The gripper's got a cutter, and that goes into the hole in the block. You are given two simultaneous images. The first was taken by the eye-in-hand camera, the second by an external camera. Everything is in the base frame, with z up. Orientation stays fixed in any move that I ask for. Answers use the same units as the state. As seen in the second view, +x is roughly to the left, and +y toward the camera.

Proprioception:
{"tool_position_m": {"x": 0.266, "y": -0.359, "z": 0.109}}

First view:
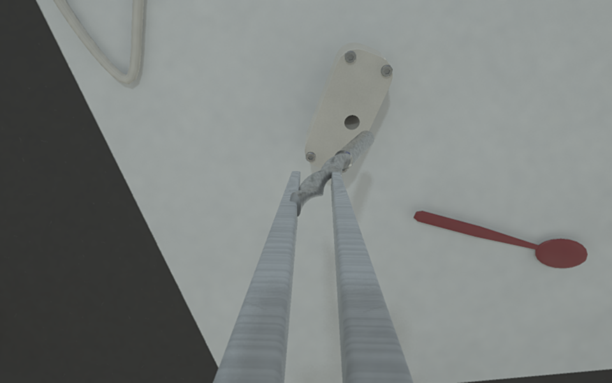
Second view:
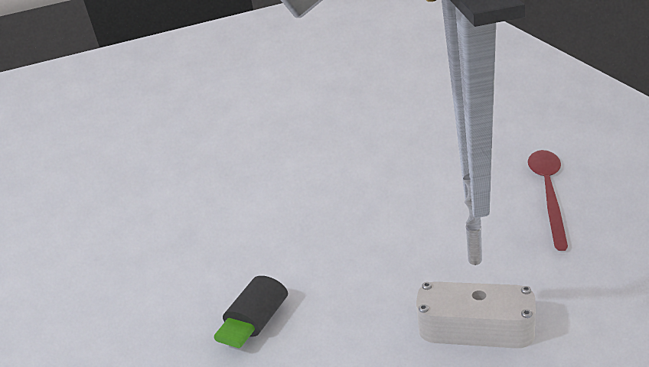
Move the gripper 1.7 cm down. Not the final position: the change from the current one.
{"x": 0.000, "y": 0.000, "z": -0.017}
